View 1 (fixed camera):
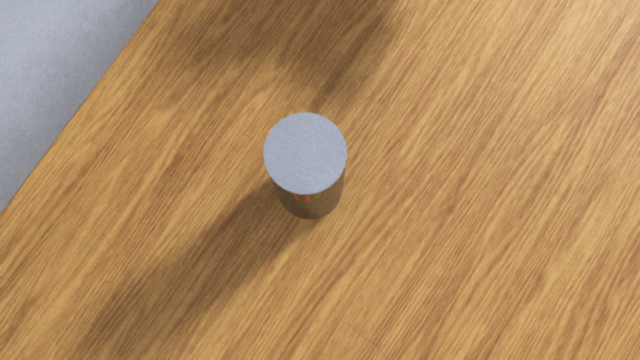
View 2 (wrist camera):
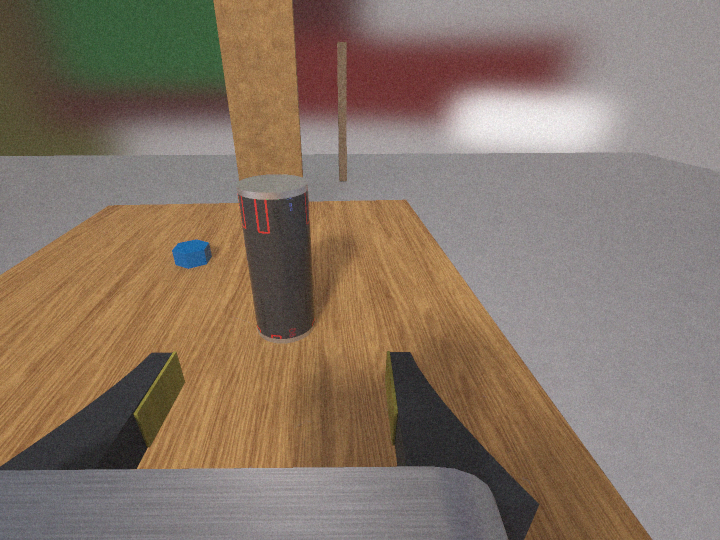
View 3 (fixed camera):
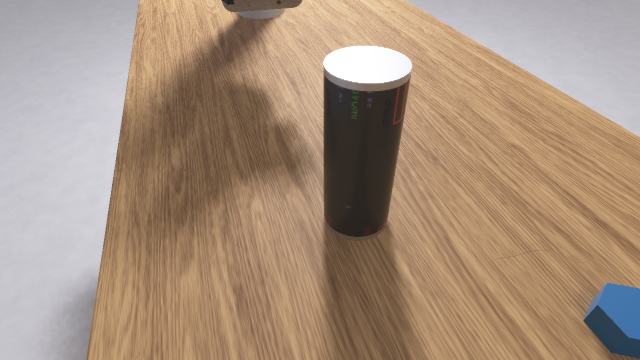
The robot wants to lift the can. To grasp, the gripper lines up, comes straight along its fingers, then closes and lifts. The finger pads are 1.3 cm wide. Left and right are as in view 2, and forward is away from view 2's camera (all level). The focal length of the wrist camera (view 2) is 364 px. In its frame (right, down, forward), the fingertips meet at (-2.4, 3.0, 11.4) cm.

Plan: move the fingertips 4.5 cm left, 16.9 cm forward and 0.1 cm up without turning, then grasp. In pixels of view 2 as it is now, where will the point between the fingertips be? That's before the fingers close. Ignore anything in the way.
(264, 198)

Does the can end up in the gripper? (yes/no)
no
